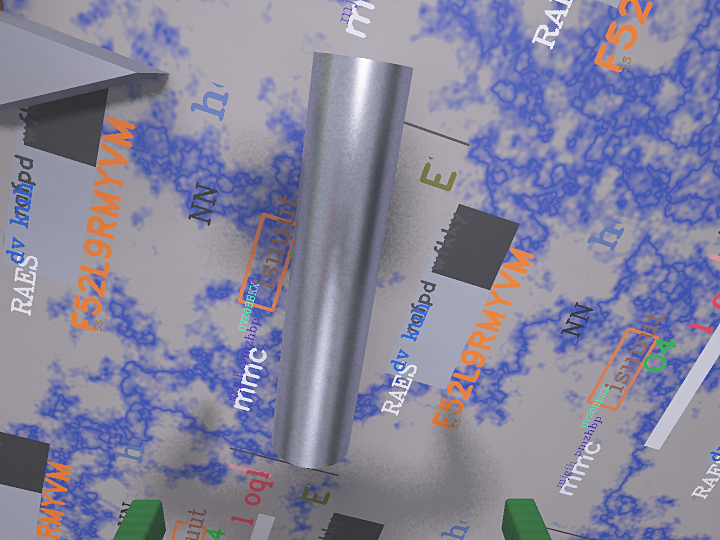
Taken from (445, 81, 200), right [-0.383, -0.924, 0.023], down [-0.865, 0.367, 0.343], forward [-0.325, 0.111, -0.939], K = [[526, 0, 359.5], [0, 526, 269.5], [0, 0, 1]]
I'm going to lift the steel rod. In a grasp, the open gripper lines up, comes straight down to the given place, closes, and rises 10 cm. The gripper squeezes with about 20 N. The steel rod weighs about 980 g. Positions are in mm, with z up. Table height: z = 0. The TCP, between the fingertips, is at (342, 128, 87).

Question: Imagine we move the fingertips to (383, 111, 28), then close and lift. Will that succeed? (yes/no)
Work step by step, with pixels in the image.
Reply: Open fingertips: (202, 283) and (466, 286)
Their height above the table: 28 mm
Way in: clear.
The fingers overlap it by 5 mm from their tips.
They meet a corner or a slope.
That's too steep for friction to hold.
Answer: no
